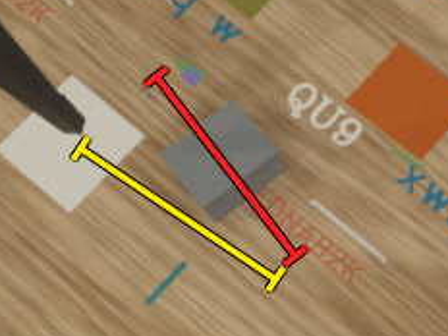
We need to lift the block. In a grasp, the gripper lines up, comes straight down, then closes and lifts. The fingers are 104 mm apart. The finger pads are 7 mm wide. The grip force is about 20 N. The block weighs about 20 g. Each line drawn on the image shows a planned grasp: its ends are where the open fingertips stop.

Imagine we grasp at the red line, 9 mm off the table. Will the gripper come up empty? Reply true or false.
false
